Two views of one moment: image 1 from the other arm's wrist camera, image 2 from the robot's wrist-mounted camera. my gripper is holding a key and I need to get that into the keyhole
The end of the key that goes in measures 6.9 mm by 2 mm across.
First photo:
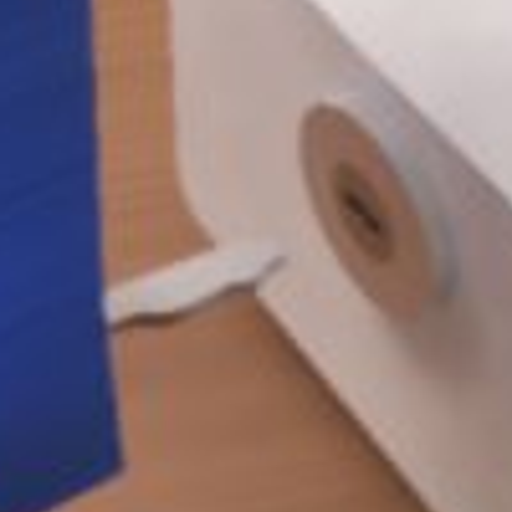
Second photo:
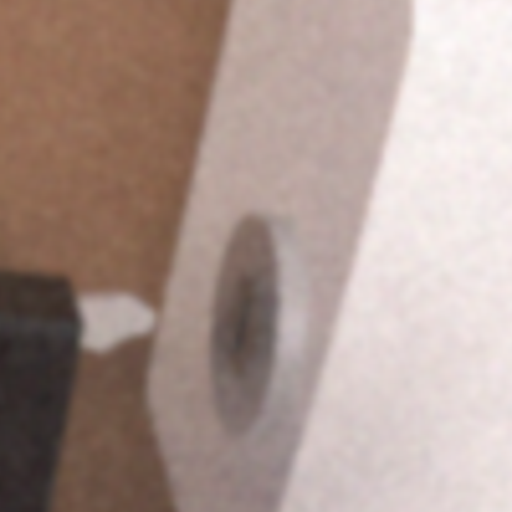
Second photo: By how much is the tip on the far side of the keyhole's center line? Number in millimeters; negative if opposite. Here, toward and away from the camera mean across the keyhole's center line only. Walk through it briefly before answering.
The second photo: tip at [149, 318], keyhole at [242, 325]
The first photo: tip at [280, 254], keyhole at [363, 213]
Let g be the gap along the axis, d the offset away from the second photo's camera, and s the offset downward in the second photo
s ≈ 0.0 mm
In the second photo it looks 10.9 mm out along the axis: 0.96 g + 0.29 d = 10.9
In the first photo it looks 0.1 mm across the axis (down is positive): 0.92 d + 0.38 s = 0.1
Solving: g = 11.3 mm, d = 0.1 mm
Final answer: +0.1

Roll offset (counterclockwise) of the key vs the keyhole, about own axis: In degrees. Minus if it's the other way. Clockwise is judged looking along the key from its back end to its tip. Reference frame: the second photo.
+8

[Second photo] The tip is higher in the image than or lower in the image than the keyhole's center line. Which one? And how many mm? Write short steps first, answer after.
Tip at [149, 318], keyhole at [242, 325]
Gap along the axis ≈ 11.4 mm
Pushed straight in, it lands at [242, 324]
Its miss has a component of 0.1 px up in the image
Scale that way ≈ 8.28 px/mm
Offset = 0.1 / 8.28 = 0.0 mm
Final answer: 0.0 mm
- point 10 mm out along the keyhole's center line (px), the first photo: [290, 248]
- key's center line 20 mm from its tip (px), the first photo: [132, 311]
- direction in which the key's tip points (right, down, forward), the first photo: [0.80, -0.22, 0.55]
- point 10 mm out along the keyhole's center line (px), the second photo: [161, 319]
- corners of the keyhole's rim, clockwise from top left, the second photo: [247, 295], [251, 304], [238, 354], [234, 344]
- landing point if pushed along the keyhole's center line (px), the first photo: [363, 214]

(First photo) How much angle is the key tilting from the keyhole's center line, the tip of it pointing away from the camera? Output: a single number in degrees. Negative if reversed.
+11
